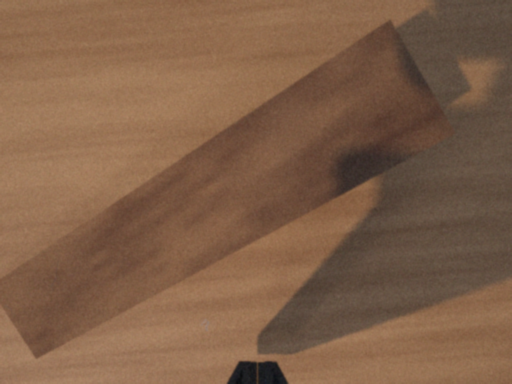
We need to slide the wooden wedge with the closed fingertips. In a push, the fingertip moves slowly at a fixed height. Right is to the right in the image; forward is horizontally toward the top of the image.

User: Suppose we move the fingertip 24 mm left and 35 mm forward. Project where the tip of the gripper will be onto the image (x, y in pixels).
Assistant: [158, 232]

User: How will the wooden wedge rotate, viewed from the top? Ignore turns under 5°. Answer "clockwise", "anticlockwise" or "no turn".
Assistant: clockwise
